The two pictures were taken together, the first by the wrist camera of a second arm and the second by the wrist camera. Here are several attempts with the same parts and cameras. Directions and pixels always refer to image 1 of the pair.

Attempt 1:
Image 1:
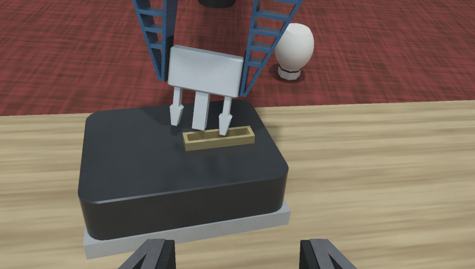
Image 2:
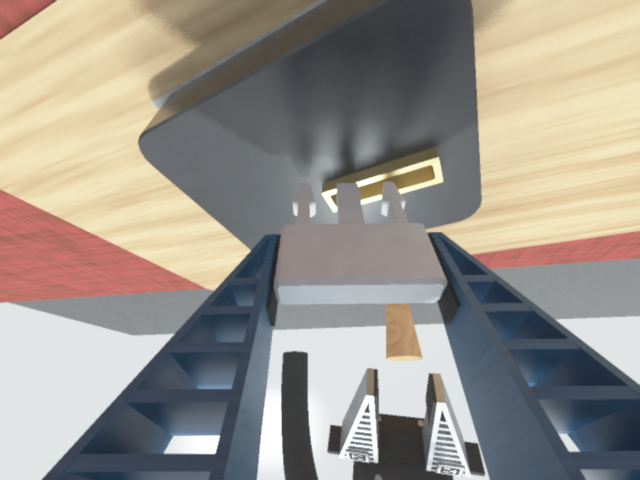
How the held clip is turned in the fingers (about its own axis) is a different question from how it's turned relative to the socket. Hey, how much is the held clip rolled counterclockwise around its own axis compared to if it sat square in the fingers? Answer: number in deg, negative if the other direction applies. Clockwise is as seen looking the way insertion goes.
0
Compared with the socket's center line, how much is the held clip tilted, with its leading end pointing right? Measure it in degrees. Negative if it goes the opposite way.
-6
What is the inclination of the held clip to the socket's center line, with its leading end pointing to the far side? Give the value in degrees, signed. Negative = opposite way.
-10

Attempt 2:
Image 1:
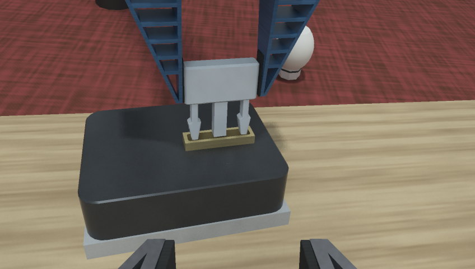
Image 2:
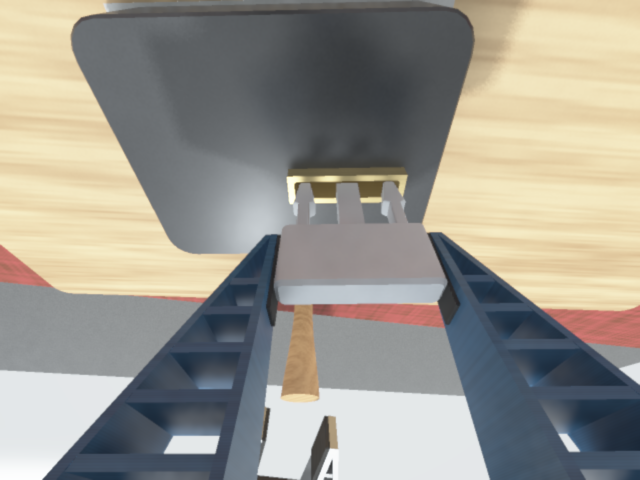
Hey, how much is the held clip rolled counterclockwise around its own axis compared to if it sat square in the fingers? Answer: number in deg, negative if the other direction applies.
0
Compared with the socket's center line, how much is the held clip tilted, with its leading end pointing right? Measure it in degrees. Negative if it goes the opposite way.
0
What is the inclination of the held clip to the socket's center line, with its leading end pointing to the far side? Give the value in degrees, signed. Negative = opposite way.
0

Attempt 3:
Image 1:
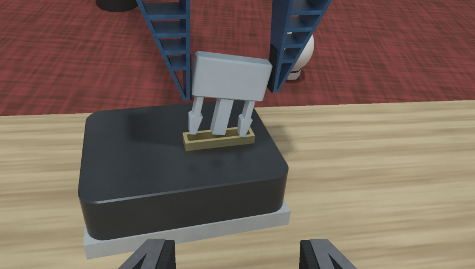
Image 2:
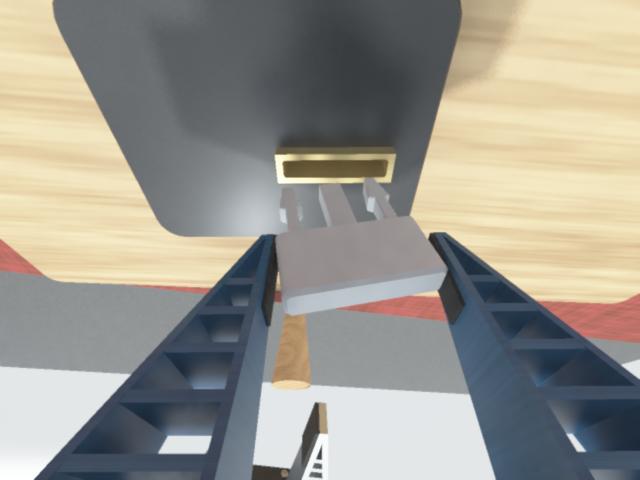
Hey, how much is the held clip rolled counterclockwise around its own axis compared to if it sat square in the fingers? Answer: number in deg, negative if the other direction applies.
0
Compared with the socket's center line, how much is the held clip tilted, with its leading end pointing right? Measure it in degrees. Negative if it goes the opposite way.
-10
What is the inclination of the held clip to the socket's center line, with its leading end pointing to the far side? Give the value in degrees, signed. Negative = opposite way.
-2
